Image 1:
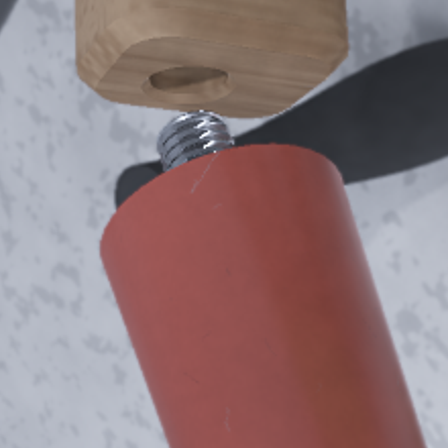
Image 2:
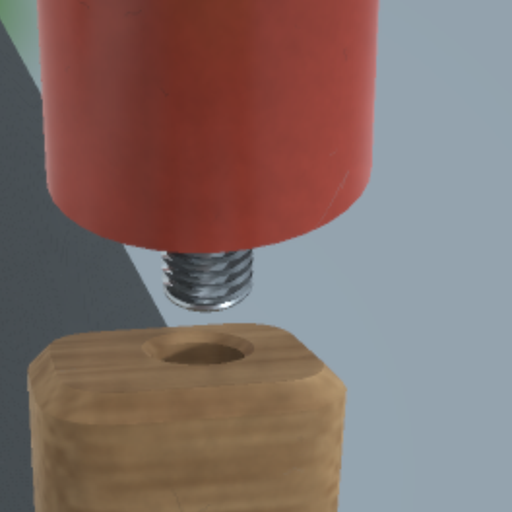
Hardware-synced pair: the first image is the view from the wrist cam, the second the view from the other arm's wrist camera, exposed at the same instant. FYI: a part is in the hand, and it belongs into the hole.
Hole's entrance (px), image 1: (188, 86)
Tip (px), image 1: (190, 133)
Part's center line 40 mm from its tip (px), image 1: (283, 403)
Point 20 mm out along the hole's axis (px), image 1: (195, 232)
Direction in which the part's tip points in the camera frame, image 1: [-0.27, -0.88, 0.39]
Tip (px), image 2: (207, 287)
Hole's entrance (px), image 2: (197, 347)
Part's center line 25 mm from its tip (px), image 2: (205, 60)
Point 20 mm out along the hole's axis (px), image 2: (200, 162)
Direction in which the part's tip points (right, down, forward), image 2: [0.08, 0.71, 0.70]
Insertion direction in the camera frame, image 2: [0.02, 0.91, 0.40]
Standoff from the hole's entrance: 7.1 mm
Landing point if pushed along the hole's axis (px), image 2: (205, 350)
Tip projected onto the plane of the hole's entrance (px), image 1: (188, 81)

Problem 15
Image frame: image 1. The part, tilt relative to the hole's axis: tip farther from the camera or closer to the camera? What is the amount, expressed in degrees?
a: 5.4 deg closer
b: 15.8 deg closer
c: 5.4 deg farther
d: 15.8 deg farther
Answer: d

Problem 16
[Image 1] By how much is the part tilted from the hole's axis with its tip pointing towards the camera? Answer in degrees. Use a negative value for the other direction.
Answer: -15.8

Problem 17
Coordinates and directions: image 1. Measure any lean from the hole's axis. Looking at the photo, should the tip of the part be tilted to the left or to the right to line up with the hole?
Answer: To the right.

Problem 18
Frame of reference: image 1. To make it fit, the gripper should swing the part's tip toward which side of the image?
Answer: Right

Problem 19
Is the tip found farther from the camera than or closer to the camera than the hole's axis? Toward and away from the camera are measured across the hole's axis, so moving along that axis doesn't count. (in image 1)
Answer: Closer

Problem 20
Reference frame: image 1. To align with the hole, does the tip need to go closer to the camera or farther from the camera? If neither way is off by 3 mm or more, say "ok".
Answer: ok

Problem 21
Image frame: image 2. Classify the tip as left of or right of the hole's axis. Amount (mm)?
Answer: Right, 0.9 mm

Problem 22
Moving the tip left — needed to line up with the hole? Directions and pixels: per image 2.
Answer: Yes
